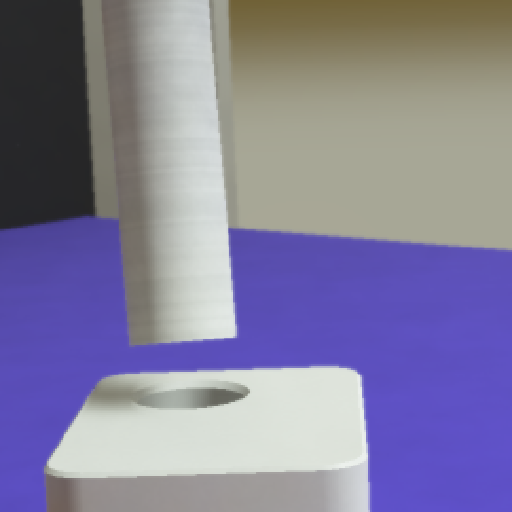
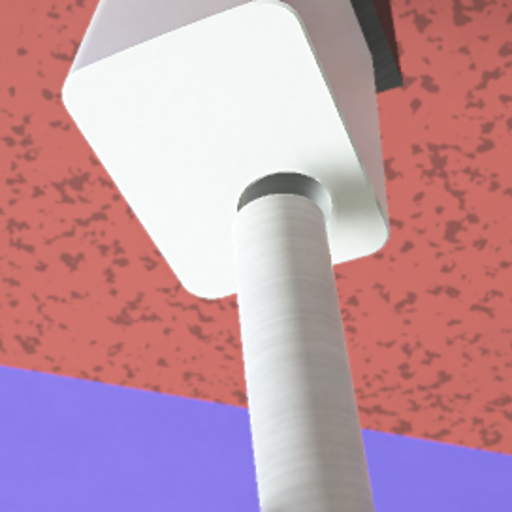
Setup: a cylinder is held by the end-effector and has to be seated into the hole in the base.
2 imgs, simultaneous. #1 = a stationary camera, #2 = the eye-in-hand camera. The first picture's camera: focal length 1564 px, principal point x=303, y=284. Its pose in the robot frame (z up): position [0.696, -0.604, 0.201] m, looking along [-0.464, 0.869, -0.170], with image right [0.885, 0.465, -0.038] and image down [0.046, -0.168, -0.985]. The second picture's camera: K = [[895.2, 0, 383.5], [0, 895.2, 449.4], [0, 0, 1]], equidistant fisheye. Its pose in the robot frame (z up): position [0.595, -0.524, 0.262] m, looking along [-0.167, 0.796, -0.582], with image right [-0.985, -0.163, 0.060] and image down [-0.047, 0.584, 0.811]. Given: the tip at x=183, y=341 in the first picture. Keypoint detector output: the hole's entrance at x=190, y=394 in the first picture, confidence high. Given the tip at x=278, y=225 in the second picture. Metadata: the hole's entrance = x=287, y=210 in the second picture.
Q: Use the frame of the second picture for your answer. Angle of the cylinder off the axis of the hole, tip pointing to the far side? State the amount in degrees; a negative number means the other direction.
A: -9

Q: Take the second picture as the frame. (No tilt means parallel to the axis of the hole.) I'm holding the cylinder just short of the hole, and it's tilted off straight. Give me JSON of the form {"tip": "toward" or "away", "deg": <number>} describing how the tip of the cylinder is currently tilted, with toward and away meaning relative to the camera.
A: {"tip": "toward", "deg": 9}

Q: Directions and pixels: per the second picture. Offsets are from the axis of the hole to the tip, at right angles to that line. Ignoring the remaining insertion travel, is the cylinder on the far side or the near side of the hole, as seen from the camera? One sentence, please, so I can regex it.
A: It is on the near side.

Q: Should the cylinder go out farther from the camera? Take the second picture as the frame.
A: Yes

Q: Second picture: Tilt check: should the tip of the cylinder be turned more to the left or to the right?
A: right

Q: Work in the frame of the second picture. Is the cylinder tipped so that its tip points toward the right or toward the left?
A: Its tip points toward the left.

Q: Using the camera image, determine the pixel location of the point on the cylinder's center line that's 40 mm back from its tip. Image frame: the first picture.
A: x=157, y=28

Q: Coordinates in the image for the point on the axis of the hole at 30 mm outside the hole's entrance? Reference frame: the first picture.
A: x=178, y=164

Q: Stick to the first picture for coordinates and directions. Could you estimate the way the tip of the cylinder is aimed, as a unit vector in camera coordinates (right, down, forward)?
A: [0.08, 1.00, -0.02]

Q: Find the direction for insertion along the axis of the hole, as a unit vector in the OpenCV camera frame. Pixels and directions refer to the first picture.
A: [0.04, 0.98, 0.17]

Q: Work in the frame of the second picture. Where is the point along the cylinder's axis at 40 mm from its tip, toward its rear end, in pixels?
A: x=312, y=473

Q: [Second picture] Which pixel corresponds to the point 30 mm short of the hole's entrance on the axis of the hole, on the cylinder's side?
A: x=284, y=354

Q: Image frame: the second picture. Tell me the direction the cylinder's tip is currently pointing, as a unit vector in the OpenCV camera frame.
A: [-0.16, -0.89, 0.43]

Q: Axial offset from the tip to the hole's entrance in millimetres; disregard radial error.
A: 7.8 mm

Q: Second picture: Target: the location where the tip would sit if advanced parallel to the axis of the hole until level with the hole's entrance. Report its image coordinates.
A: x=279, y=193

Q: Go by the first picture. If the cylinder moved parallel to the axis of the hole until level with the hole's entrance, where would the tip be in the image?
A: x=186, y=400

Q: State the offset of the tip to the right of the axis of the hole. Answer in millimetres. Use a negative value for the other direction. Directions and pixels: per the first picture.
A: -0.6

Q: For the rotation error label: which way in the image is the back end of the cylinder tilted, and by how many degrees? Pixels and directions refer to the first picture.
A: Left, 2°

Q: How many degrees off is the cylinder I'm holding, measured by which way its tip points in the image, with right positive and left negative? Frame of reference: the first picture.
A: 2°
